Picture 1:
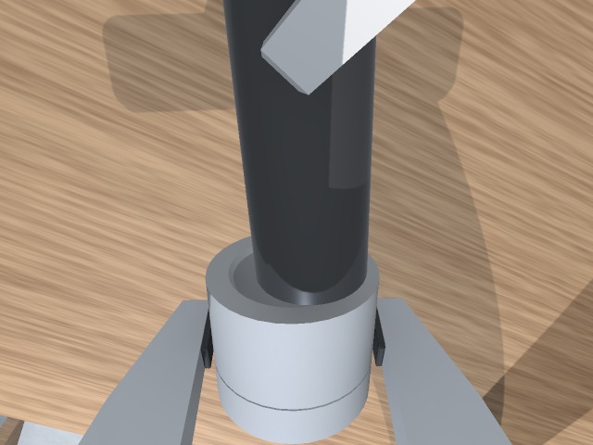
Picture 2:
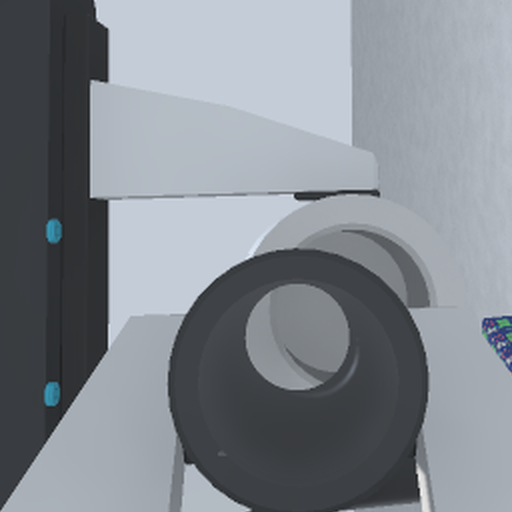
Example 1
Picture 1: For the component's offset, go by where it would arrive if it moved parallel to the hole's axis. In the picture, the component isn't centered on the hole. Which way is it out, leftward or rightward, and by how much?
Rightward, 4.6 mm
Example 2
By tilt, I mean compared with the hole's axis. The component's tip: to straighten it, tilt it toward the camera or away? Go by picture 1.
Toward, by 4.3°.
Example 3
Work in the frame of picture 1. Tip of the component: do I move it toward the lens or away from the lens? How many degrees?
Toward the lens, 4.3°
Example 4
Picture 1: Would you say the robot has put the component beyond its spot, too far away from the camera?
No
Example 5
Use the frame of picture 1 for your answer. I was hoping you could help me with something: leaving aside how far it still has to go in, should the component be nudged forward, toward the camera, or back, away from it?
back
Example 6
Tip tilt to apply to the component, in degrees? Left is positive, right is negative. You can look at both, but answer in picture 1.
+2.6°
